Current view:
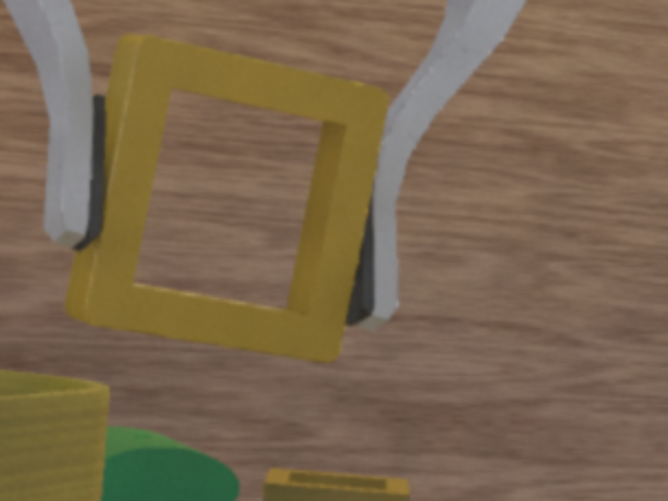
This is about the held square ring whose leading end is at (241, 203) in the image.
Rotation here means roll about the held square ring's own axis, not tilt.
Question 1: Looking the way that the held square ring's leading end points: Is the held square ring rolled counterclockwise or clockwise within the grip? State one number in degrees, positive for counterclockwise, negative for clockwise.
-5
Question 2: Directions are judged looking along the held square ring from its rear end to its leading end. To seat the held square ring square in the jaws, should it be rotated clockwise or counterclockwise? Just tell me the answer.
counterclockwise
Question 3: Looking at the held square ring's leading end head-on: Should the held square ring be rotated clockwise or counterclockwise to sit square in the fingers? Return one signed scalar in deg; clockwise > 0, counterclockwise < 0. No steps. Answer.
+5
